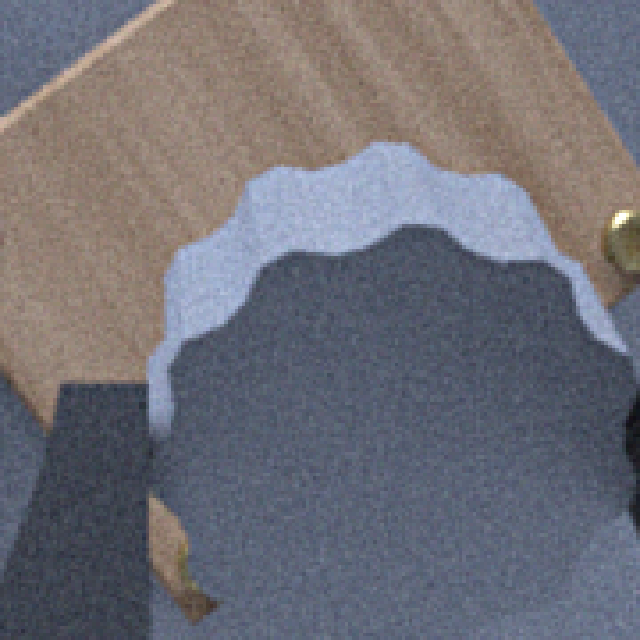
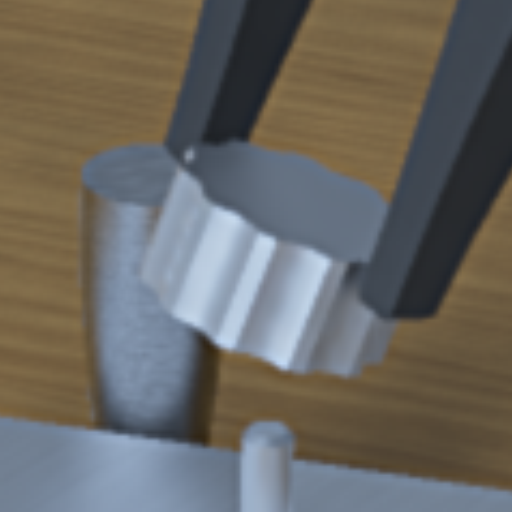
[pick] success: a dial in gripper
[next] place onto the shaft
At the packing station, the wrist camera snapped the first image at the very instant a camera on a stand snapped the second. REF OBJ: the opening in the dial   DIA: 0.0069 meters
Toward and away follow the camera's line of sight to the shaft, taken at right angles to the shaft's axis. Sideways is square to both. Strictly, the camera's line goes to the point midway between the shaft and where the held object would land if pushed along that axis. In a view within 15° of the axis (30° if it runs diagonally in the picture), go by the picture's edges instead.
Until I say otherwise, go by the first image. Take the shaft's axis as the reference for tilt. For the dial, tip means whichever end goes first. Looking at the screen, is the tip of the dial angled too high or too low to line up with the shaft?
Too high
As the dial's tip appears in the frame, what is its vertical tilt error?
Tip tilted up
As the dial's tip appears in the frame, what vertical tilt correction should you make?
Tip tilted down
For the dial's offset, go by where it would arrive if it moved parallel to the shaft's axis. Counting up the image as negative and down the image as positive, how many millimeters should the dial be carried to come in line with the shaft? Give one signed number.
+2.1 mm
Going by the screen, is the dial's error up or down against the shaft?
The error is up on the screen.
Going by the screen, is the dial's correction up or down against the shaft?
The correction is down on the screen.
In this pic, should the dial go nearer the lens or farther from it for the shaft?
Farther
